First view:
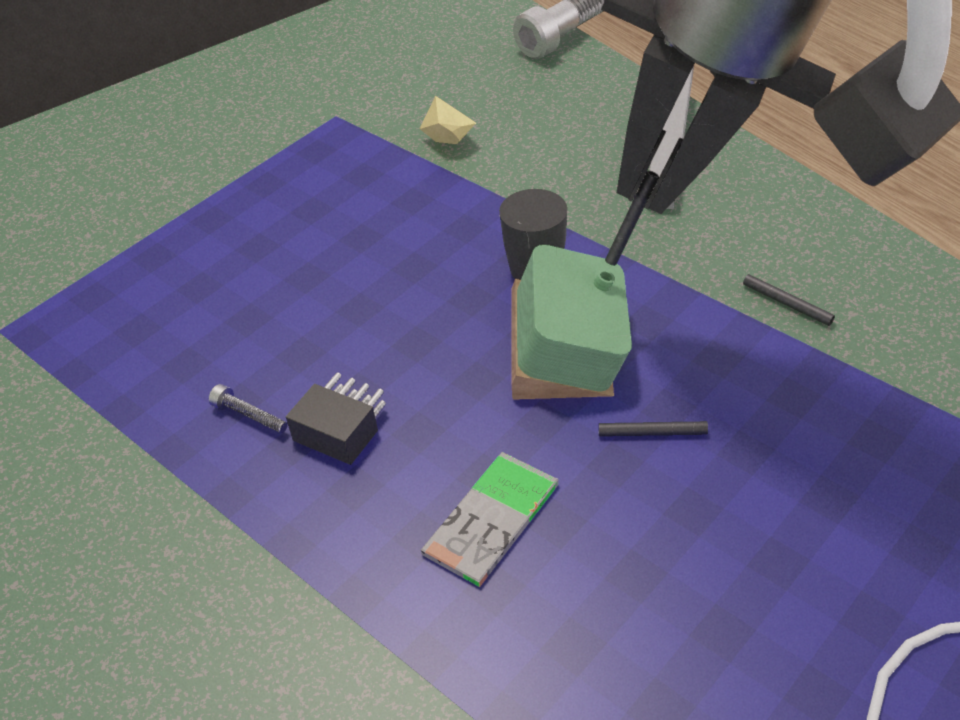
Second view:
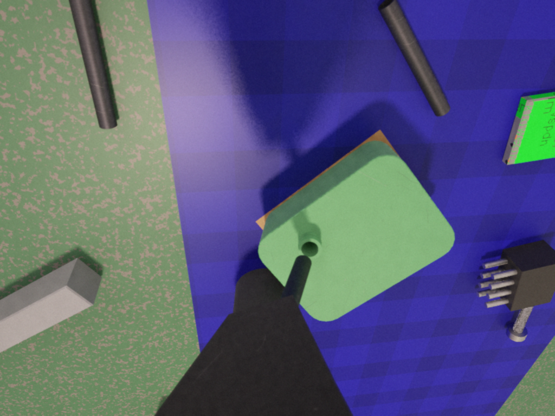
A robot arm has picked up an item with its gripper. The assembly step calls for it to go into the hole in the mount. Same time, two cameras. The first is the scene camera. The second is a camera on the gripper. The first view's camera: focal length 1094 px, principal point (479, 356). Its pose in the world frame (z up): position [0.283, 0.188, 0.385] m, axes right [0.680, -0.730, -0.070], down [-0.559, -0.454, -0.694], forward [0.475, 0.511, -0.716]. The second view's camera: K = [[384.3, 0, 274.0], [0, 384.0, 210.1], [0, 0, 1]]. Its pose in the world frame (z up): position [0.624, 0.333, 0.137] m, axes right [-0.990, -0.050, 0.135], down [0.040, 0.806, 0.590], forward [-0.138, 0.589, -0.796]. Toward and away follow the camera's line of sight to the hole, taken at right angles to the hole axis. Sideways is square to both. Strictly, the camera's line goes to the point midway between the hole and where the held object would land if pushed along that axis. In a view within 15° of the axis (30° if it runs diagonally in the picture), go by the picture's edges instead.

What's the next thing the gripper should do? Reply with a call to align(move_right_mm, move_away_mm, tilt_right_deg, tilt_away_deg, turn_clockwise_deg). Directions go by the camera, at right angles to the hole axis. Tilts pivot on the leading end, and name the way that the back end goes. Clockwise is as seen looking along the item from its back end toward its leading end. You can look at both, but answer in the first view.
align(1.1, -2.8, 1, -10, 0)
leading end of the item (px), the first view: (610, 262)
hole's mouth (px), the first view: (606, 276)
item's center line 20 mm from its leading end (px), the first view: (627, 226)
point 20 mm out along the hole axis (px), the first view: (621, 245)
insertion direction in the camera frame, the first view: [-0.27, 0.66, 0.70]
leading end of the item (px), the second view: (303, 262)
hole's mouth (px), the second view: (309, 249)
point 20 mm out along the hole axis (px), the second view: (309, 277)
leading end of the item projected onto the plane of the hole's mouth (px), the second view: (303, 253)
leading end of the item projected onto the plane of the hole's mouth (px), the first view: (605, 271)
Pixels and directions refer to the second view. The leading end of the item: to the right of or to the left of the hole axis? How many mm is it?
2.3 mm left
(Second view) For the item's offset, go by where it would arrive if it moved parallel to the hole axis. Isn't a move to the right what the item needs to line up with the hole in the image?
Yes
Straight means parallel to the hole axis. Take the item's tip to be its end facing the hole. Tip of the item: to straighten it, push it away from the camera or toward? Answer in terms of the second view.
Away
